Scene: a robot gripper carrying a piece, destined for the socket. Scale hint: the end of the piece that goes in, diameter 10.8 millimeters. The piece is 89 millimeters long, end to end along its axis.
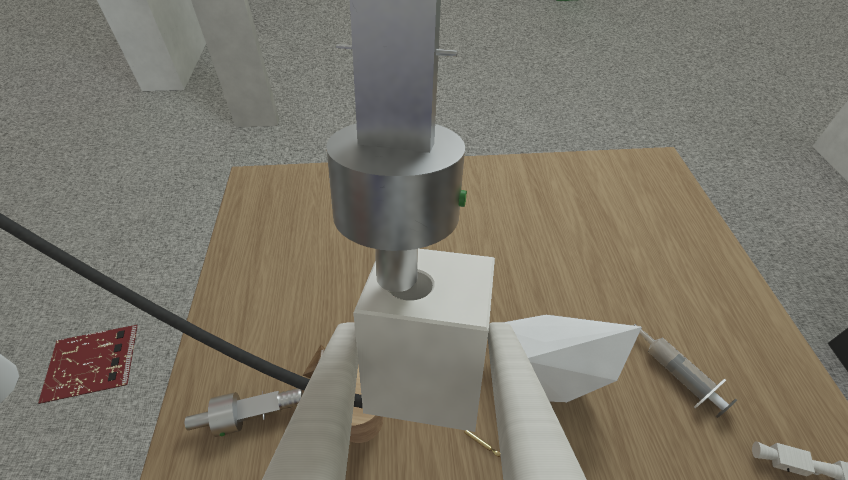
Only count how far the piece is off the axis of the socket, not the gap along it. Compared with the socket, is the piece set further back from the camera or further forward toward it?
Further forward

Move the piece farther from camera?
Yes

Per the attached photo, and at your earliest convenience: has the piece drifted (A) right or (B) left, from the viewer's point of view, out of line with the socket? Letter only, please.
B

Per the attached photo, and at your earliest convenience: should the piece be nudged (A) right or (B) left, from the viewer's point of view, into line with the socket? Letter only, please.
A
